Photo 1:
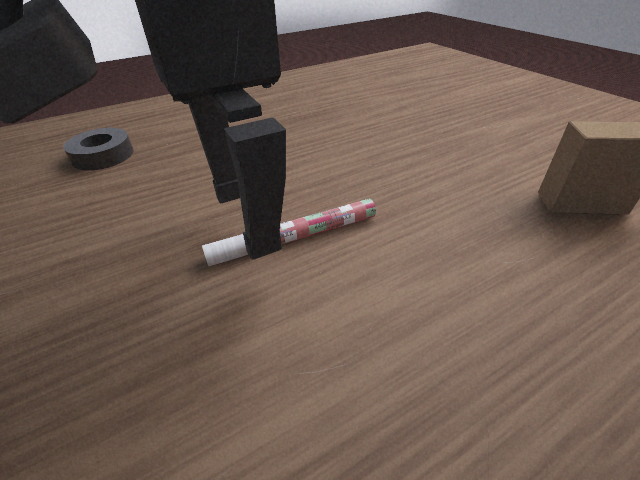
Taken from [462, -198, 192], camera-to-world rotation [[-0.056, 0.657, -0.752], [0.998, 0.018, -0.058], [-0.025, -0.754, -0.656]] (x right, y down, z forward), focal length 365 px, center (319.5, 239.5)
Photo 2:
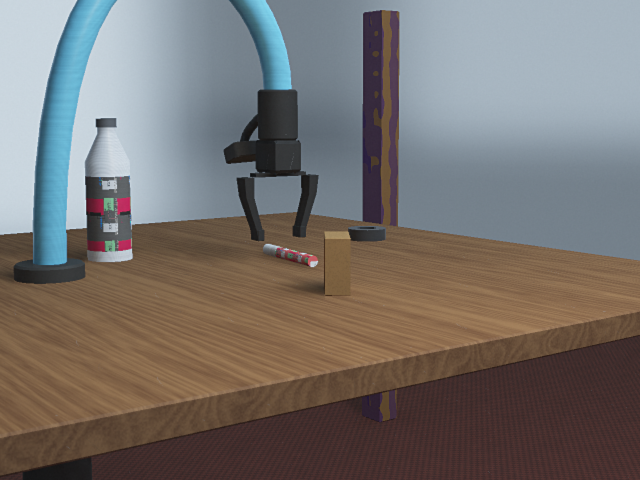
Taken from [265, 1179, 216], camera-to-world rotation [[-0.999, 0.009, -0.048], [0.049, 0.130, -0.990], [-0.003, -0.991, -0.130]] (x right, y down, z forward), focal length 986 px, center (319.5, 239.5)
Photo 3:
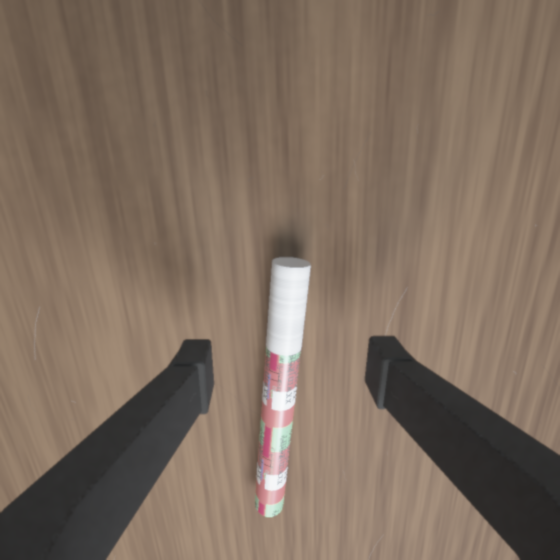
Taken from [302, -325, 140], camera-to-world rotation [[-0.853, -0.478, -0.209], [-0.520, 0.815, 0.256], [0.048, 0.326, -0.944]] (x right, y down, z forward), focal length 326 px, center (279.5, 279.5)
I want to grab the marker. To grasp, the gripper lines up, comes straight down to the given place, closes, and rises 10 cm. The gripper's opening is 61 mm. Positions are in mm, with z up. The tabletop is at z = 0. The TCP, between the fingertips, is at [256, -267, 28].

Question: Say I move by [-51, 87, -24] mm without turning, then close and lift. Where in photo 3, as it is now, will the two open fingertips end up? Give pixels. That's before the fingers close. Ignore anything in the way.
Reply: [229, 492] and [336, 487]

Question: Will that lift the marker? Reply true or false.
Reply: true

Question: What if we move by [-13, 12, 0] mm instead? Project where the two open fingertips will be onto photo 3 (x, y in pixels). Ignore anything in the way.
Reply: [227, 399] and [373, 395]
